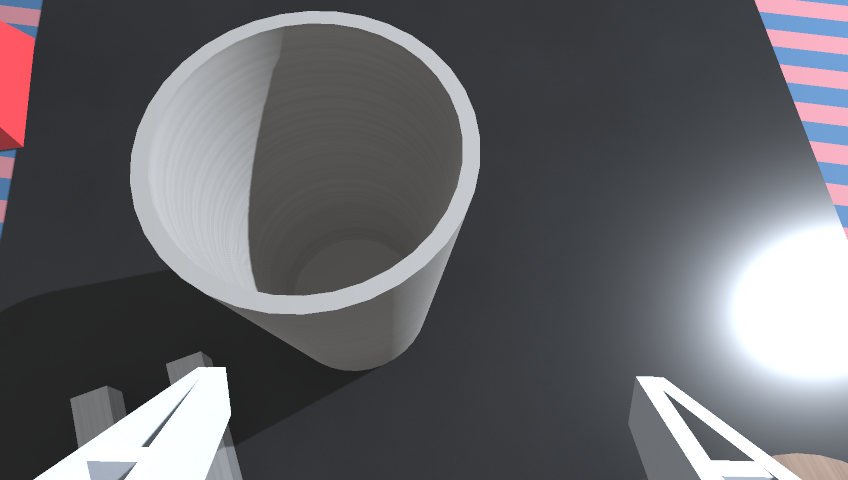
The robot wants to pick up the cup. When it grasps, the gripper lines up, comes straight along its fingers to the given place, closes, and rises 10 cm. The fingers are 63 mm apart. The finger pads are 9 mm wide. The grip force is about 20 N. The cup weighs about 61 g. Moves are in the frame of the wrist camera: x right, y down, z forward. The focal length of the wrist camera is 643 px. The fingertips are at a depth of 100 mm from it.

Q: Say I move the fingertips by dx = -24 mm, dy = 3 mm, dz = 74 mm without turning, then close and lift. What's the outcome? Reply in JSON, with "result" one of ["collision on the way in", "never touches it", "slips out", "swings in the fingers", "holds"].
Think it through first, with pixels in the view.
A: Open fingertips: [222, 336] and [454, 341]
Their height above the table: 39 mm
Way in: clear.
The fingers overlap it by 13 mm from their tips.
They meet a corner or a slope.
That's too steep for friction to hold.
Answer: {"result": "slips out"}

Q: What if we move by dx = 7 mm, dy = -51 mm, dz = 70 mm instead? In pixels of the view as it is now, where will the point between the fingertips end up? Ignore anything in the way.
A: [452, 140]

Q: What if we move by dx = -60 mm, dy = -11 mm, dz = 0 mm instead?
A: [47, 323]

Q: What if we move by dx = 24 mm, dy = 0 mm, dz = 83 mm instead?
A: [511, 325]

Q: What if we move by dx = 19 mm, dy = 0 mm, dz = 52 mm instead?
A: [509, 342]
